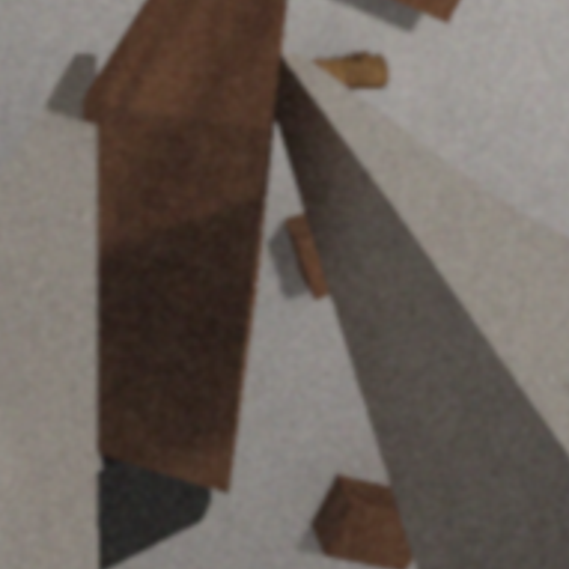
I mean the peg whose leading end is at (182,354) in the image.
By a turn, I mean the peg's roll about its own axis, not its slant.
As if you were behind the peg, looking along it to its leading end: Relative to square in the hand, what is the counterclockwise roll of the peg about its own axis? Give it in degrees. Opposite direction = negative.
-17.5
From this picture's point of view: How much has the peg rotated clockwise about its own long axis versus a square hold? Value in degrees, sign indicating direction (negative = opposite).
17.5
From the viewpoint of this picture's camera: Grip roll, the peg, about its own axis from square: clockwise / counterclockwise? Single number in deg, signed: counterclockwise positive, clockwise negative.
-17.5
